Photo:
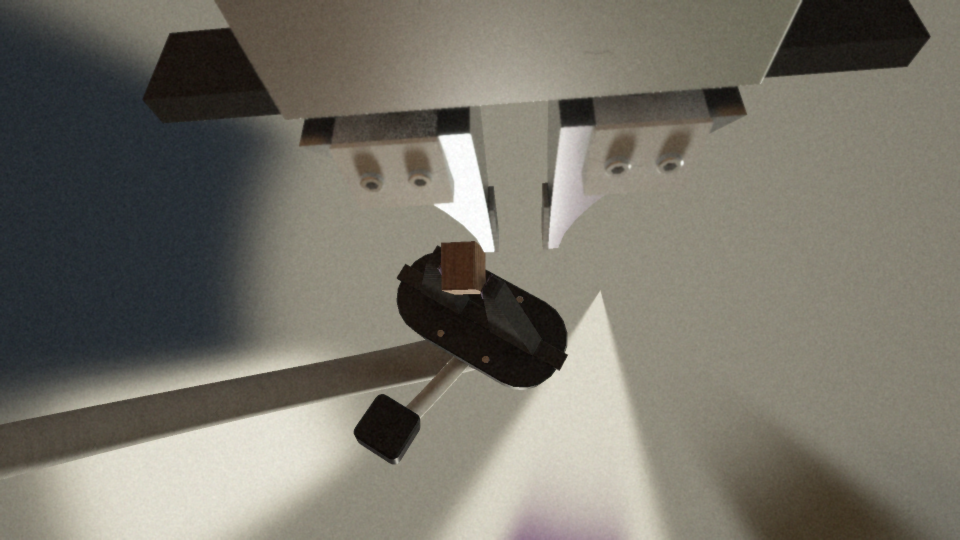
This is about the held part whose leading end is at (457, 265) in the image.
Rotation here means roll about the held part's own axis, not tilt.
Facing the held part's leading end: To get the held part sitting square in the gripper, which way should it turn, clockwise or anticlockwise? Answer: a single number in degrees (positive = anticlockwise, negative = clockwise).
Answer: -30.2
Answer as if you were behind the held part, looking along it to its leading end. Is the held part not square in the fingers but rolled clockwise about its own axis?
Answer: Yes
